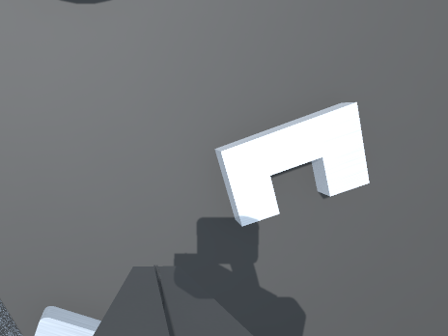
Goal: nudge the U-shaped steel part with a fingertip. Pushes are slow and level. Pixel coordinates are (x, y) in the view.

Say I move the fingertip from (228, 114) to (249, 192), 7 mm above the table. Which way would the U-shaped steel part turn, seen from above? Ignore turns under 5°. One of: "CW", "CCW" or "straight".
CCW
